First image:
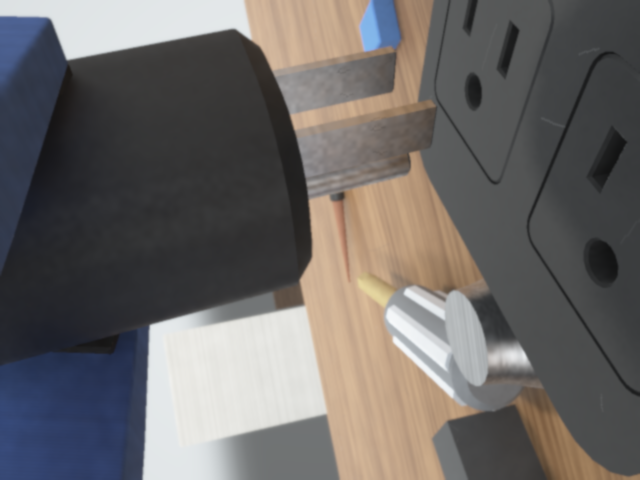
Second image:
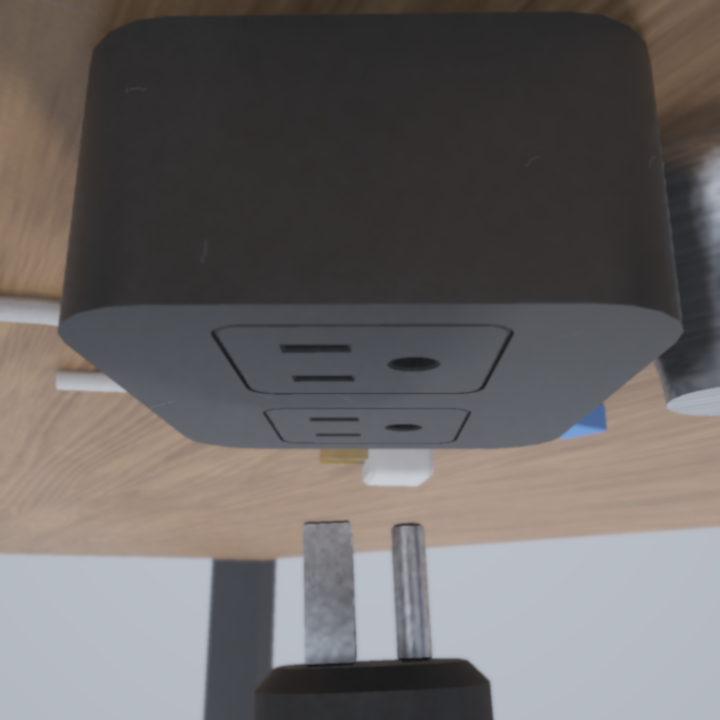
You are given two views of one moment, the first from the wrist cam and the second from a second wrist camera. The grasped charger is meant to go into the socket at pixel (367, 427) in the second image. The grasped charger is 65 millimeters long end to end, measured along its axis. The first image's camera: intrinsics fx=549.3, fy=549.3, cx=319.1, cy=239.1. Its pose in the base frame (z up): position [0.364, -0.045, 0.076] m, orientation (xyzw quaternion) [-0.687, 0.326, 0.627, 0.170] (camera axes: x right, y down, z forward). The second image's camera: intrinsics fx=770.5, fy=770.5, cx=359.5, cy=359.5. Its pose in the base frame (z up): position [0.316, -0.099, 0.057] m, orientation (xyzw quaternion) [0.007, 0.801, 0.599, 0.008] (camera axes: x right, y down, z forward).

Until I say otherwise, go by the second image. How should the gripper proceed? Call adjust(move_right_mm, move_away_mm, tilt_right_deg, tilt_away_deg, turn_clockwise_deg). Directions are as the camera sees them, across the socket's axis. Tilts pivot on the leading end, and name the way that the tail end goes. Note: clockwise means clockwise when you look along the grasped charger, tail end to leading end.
adjust(0.3, 13.7, -2, 3, 0)
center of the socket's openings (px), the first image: [480, 59]
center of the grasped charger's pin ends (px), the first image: [409, 126]
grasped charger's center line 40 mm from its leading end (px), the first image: [113, 194]
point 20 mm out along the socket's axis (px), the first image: [359, 76]
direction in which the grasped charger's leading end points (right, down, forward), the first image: [0.96, -0.25, 0.16]
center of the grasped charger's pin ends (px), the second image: [365, 526]
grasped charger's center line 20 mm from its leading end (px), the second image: [371, 679]
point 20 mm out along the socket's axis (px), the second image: [367, 553]
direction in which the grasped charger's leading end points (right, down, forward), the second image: [-0.04, -0.94, 0.34]
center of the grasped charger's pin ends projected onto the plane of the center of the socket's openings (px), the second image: [365, 409]
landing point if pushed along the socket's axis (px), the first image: [521, 109]

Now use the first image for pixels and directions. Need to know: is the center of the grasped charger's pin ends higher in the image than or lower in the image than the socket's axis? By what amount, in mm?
lower, 8.0 mm

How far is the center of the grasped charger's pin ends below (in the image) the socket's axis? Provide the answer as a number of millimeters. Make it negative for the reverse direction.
8.0
